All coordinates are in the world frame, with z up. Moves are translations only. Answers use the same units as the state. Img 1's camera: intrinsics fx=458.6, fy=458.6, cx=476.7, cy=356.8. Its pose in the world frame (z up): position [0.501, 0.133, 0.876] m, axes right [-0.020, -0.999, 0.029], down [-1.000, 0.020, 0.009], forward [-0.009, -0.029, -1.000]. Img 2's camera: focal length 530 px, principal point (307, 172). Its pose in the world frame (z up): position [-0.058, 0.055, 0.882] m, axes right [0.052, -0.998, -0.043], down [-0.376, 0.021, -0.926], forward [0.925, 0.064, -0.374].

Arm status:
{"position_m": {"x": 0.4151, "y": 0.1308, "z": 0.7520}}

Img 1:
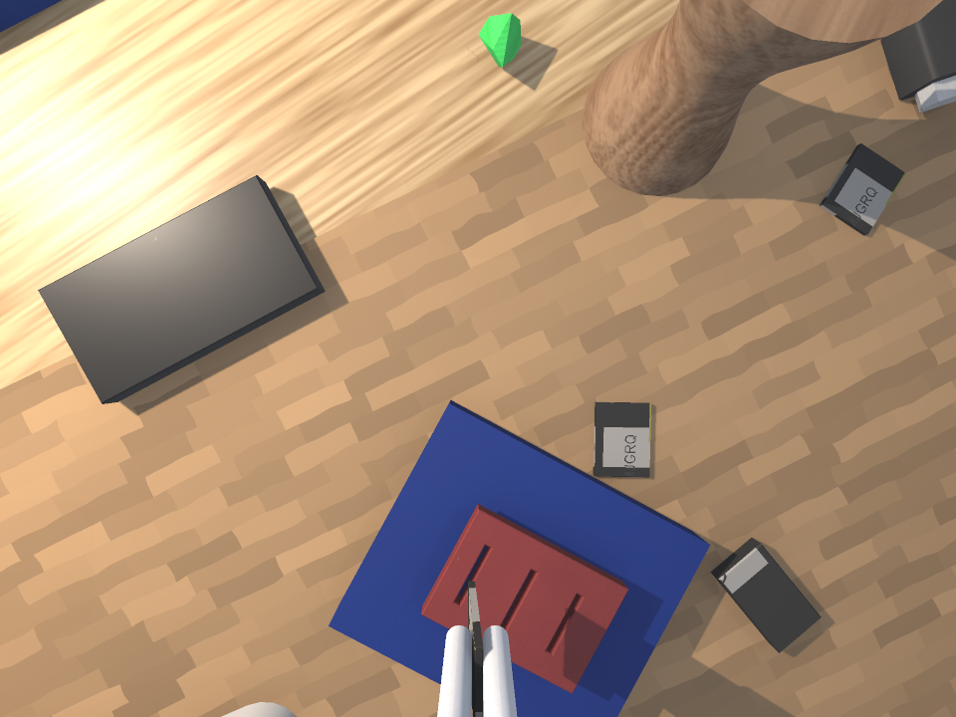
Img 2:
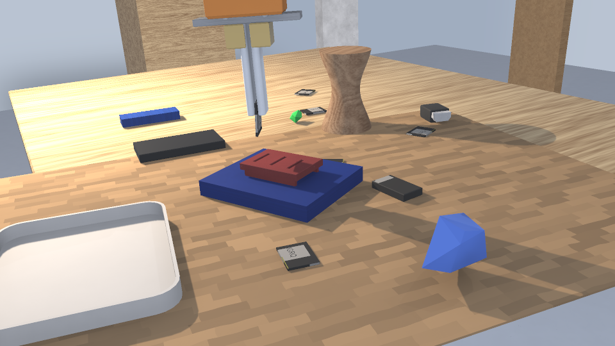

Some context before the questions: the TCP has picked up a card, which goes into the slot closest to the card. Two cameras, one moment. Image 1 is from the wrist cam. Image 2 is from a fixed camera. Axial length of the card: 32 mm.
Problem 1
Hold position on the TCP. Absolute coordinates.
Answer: {"x": 0.4151, "y": 0.1308, "z": 0.7520}

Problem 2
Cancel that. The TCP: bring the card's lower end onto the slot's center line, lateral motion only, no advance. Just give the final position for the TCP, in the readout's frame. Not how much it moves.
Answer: {"x": 0.4163, "y": 0.1299, "z": 0.7520}
